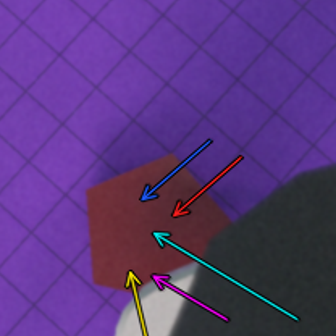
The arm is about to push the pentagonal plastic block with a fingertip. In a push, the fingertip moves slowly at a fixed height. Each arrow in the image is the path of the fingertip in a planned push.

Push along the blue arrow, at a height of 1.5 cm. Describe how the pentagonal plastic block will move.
It slides, and turns counterclockwise by about 30° (seen from above).
